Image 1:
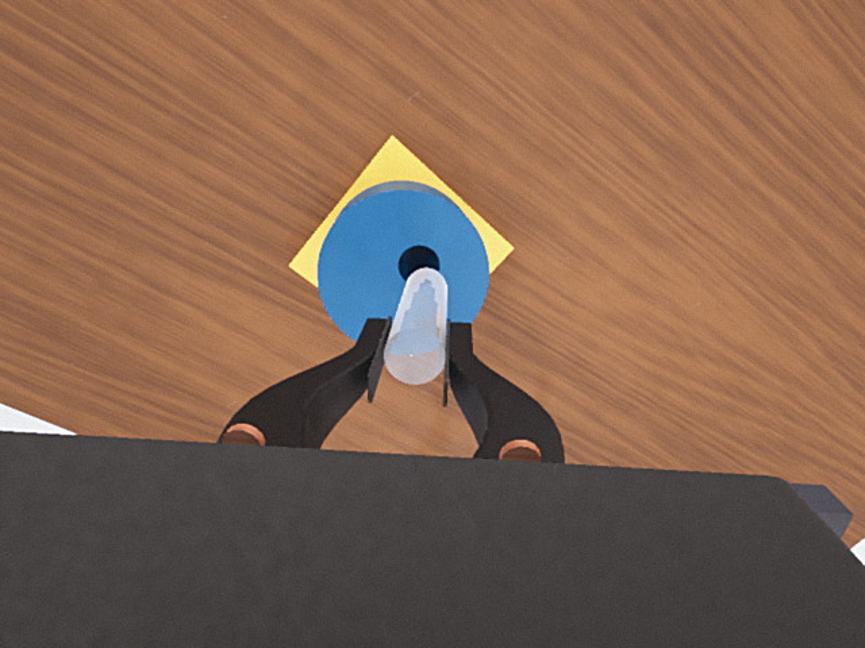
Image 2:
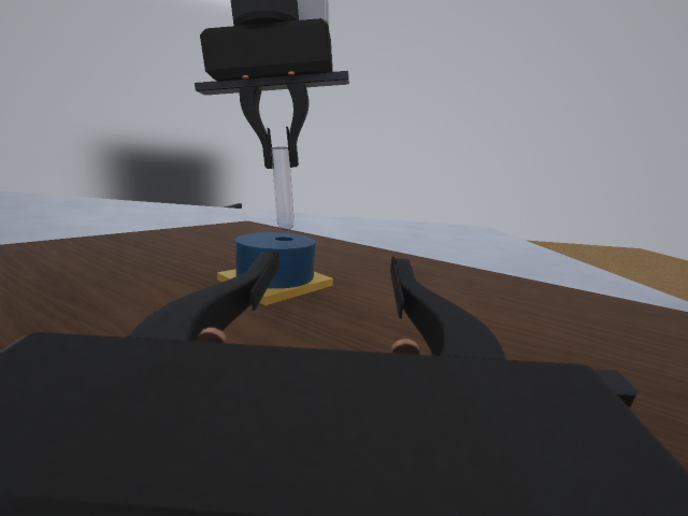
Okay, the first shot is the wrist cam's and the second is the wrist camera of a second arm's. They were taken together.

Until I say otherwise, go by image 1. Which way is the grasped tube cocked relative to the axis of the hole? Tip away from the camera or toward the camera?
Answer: away
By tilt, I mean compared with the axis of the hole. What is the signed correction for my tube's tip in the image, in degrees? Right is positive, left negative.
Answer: -6°
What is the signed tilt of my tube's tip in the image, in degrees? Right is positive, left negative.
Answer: 6°
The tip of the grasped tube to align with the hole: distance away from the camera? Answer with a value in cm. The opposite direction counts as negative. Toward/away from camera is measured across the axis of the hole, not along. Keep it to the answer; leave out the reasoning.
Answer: -0.46
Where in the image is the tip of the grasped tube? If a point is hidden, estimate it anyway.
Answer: (427, 283)
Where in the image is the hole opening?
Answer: (419, 265)
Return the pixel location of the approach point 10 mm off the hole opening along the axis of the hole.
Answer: (420, 273)
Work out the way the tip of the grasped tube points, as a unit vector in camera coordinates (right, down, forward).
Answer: [0.03, -0.34, 0.94]
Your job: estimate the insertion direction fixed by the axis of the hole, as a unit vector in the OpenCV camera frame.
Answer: [-0.08, -0.39, 0.92]
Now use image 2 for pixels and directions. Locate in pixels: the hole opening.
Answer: (284, 239)
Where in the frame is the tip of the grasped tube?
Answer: (286, 230)
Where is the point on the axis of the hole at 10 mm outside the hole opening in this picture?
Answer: (284, 227)
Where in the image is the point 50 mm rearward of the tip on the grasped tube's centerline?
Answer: (281, 169)
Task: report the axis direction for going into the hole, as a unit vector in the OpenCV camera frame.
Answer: [-0.07, 0.96, 0.25]
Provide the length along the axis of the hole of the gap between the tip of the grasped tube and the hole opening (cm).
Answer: 0.87 cm
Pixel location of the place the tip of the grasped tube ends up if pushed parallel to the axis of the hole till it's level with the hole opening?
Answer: (286, 240)
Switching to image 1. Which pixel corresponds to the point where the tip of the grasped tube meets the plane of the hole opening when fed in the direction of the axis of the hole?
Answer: (425, 276)
